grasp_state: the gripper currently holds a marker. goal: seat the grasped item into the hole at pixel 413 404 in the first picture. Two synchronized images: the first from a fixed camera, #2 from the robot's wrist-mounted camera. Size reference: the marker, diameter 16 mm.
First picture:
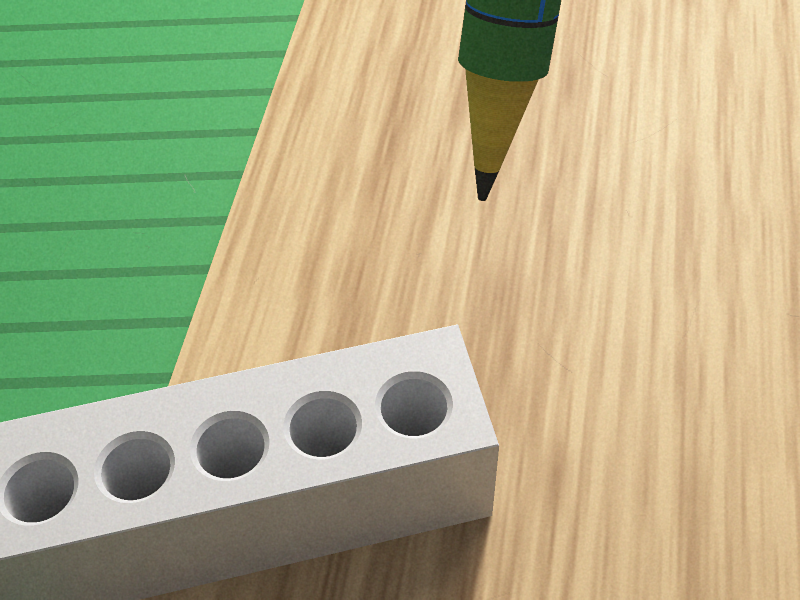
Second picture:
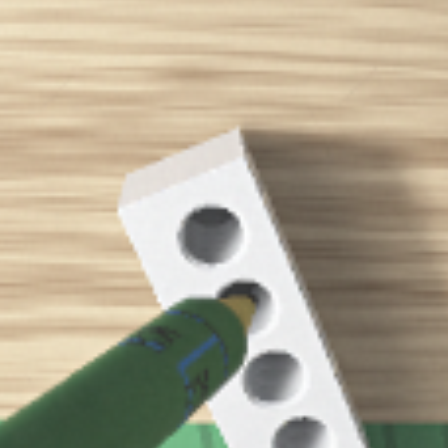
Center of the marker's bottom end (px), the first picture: [482, 199]
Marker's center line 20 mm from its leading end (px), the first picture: [497, 98]
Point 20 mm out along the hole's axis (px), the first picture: [412, 361]
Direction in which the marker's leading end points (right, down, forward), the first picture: [-0.10, 0.85, 0.52]
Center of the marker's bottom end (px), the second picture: [254, 299]
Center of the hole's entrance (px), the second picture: [213, 237]
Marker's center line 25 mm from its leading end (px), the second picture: [206, 338]
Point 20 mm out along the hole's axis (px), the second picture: [214, 260]
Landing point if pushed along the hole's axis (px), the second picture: [236, 184]
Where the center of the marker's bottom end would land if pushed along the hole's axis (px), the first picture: [469, 433]
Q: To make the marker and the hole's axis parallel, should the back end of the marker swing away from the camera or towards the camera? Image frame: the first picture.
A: Towards
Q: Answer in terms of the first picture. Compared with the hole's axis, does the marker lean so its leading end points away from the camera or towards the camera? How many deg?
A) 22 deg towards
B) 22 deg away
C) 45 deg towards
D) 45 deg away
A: A
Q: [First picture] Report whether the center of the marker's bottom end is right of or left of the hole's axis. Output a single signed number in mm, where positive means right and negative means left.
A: 14.2
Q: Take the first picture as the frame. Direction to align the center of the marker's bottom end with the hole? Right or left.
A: Left
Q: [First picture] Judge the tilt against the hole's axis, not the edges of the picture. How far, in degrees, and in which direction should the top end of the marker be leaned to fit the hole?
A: 6° to the left
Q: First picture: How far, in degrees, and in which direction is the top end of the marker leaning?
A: 6° to the right
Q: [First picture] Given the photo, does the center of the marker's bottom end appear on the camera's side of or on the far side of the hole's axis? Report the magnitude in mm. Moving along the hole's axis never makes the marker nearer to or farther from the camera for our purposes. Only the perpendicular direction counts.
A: 8.3 mm to the camera's side
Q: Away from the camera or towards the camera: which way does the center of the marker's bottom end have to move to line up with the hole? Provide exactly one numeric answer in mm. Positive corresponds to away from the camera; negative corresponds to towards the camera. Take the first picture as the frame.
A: 8.3
